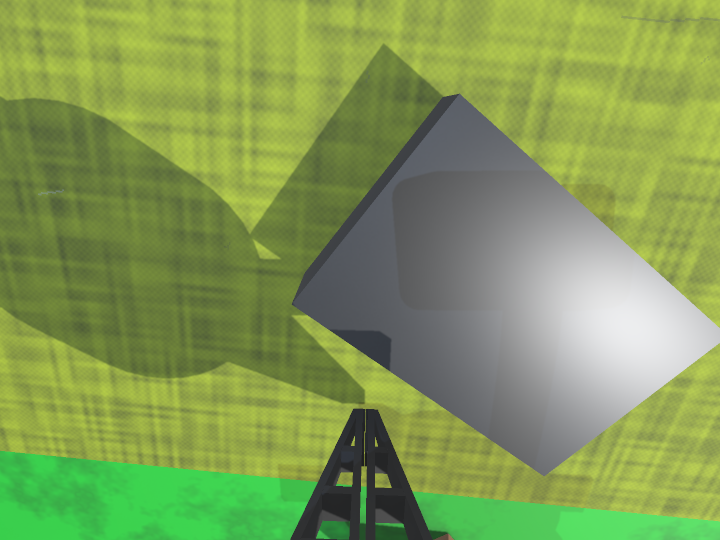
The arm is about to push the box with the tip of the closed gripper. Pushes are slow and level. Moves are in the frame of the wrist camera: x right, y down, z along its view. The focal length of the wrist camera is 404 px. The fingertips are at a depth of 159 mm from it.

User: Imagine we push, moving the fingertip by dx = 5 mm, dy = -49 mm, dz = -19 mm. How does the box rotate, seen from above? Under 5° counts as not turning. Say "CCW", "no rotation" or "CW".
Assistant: CW

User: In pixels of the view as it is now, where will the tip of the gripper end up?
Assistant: (379, 294)

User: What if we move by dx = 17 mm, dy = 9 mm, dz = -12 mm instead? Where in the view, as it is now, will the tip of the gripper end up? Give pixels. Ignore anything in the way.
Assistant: (411, 451)

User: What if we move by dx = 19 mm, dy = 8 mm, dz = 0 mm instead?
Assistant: (412, 435)
